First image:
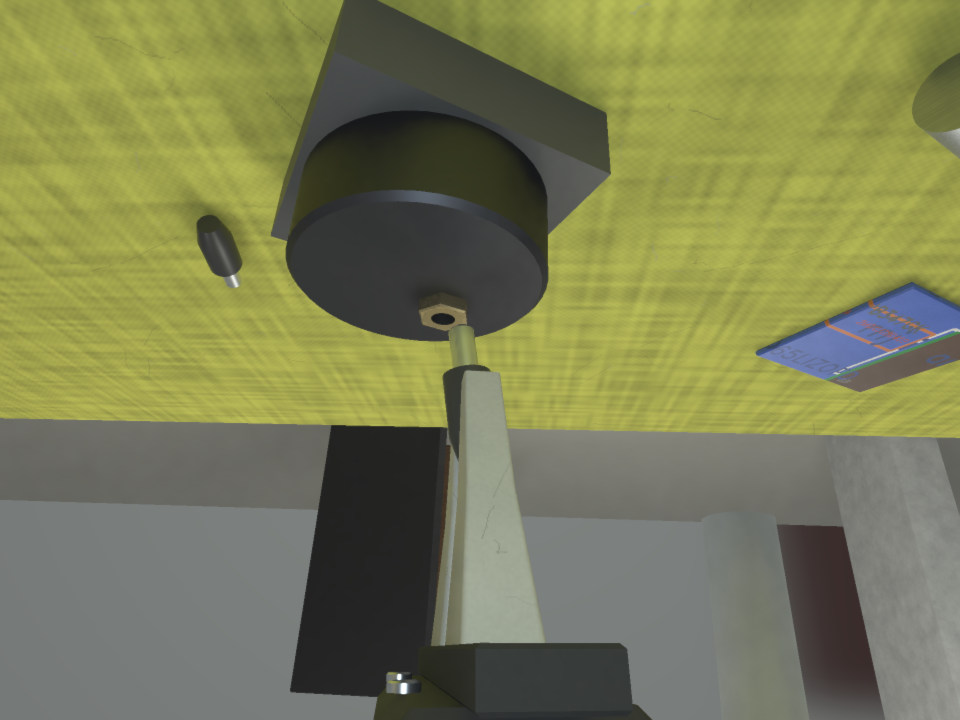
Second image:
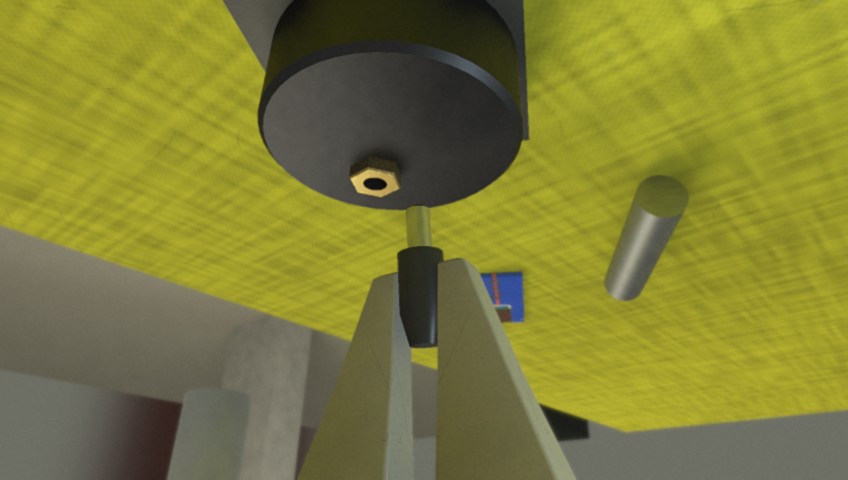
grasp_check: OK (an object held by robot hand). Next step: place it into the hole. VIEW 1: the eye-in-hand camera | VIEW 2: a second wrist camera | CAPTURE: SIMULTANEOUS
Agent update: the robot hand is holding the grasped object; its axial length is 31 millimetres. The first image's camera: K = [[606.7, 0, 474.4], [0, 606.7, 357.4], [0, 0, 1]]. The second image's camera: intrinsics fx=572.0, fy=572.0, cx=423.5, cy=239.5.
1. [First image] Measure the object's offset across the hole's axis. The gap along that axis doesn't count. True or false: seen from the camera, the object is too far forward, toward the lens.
True
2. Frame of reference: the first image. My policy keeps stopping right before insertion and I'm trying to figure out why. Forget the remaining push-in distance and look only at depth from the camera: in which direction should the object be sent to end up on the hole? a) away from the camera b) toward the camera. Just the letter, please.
a
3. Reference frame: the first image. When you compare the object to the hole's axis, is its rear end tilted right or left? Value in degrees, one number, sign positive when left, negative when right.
-10
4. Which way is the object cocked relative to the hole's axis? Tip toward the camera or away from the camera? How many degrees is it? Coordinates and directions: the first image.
Toward, 1°
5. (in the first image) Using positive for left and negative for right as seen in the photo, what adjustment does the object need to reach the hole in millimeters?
+4 mm
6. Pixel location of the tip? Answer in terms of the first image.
(460, 328)
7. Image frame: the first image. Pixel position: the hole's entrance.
(443, 318)
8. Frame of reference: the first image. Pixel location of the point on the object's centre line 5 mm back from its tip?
(463, 348)
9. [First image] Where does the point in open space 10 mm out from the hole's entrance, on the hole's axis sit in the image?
(440, 357)
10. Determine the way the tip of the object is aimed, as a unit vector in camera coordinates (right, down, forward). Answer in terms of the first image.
[-0.12, -0.90, 0.41]
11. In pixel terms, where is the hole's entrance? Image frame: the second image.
(375, 183)
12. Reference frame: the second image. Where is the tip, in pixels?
(417, 207)
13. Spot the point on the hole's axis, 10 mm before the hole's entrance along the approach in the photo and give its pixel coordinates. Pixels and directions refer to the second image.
(372, 220)
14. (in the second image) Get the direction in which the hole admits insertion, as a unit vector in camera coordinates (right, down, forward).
[0.02, -0.88, 0.47]
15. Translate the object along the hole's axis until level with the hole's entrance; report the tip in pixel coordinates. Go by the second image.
(418, 180)
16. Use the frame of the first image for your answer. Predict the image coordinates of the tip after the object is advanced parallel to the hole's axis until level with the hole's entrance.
(462, 299)
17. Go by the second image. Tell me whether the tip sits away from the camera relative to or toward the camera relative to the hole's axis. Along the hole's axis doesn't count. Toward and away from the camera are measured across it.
Toward
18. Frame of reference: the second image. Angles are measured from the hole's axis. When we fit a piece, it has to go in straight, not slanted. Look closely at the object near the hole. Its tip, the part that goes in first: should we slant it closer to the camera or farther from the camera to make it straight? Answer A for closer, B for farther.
B
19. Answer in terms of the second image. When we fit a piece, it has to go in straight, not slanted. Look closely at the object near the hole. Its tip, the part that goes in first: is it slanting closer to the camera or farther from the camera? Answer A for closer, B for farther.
A
